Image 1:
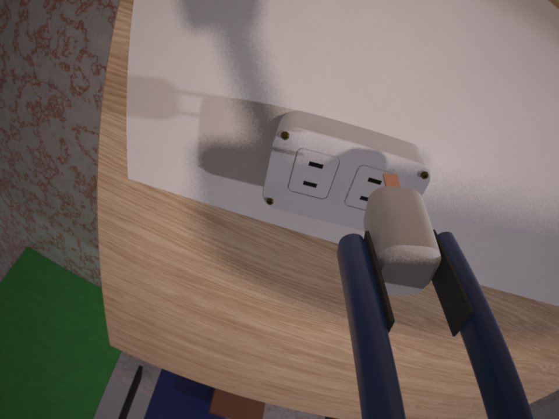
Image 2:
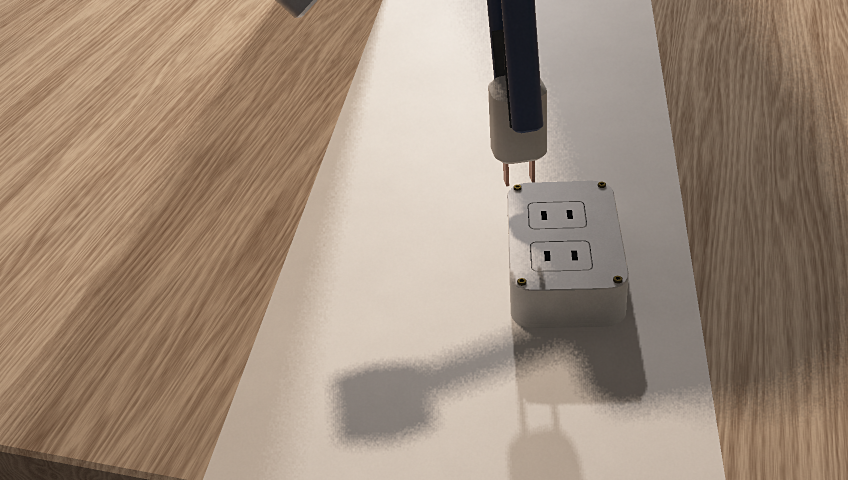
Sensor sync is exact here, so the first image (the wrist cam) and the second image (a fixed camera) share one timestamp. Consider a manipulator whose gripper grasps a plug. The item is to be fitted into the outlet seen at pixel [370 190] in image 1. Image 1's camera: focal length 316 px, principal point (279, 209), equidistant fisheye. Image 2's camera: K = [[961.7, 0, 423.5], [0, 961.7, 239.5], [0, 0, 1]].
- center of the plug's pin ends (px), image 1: (386, 186)
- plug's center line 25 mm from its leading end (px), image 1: (394, 222)
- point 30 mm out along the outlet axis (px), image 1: (375, 227)
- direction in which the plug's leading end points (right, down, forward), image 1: [0.13, -0.63, 0.76]
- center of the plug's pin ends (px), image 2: (519, 181)
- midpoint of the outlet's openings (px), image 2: (556, 214)
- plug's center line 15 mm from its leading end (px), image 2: (518, 155)
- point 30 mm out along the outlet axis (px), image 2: (557, 164)
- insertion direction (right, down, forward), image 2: [0.07, 0.79, 0.60]
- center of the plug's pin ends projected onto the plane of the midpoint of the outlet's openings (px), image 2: (519, 216)
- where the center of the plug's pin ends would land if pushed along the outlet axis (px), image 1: (381, 162)
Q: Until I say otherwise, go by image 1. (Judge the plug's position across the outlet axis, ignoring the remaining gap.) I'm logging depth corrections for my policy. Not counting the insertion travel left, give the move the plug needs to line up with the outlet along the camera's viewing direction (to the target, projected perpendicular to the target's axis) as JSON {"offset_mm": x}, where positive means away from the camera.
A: {"offset_mm": 16.3}
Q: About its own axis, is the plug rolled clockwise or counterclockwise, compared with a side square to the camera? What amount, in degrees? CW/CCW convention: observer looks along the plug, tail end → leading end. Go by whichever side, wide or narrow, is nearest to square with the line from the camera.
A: 23° clockwise
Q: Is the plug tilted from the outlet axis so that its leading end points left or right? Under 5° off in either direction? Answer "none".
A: none
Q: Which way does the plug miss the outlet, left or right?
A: right
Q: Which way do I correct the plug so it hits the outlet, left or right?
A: left
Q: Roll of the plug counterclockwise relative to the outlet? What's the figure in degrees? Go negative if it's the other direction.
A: 11
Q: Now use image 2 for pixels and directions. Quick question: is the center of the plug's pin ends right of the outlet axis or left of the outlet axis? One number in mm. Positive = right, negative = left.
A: -18.3
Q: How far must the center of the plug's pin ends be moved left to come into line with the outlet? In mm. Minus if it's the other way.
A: -18.3
